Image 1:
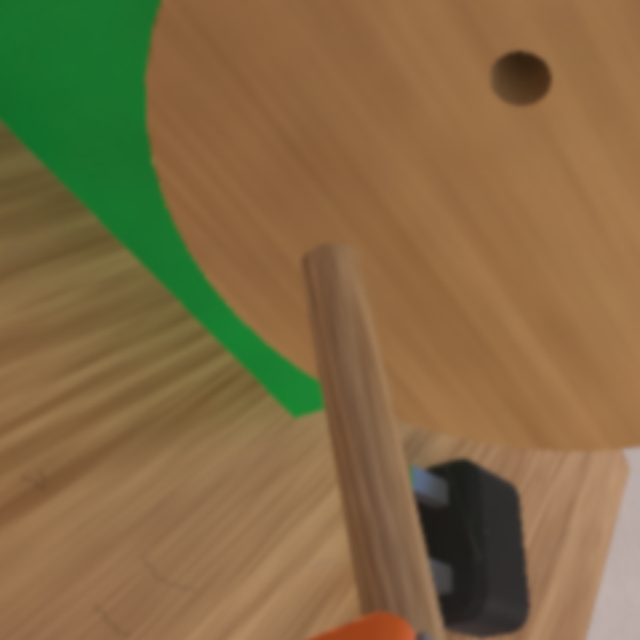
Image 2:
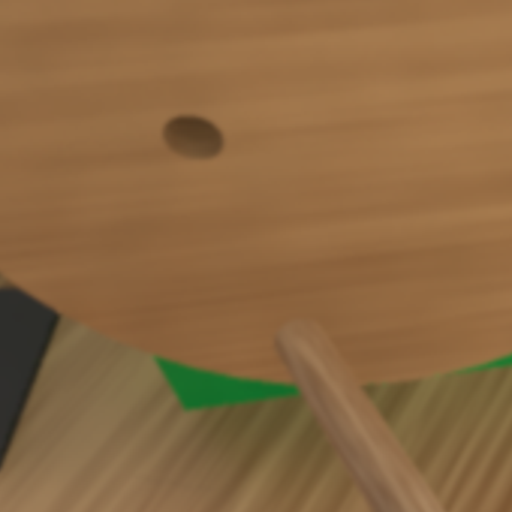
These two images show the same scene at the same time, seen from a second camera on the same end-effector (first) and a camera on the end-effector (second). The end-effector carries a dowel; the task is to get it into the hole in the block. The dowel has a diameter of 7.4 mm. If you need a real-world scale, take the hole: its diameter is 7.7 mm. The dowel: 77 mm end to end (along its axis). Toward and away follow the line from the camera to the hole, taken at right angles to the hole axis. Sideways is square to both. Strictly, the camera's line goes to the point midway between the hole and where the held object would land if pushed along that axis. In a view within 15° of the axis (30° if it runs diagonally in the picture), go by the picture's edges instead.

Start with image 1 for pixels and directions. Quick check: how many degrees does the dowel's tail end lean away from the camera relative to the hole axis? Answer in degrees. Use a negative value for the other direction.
11
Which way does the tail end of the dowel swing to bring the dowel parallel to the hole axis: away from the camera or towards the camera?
towards
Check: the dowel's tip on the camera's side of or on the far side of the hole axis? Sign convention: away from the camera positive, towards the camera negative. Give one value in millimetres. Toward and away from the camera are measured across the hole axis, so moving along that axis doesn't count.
24.9
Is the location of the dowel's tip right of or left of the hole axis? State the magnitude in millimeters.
left, 17.9 mm
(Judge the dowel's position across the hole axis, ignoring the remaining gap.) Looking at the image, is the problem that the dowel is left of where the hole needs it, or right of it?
It's left of it.
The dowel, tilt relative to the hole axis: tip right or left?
left
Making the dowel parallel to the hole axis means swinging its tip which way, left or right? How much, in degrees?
right, 23°
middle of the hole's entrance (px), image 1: [520, 79]
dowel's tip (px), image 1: [328, 258]
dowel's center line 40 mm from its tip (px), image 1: [393, 579]
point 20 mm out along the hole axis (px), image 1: [511, 173]
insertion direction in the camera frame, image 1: [0.07, -0.61, 0.79]
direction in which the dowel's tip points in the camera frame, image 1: [-0.27, -0.78, 0.57]
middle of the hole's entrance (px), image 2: [193, 138]
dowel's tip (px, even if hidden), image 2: [297, 338]
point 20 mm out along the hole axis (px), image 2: [176, 236]
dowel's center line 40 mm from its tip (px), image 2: [397, 495]
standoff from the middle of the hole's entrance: 12.3 mm
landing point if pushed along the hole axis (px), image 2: [300, 281]
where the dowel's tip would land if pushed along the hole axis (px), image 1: [348, 199]
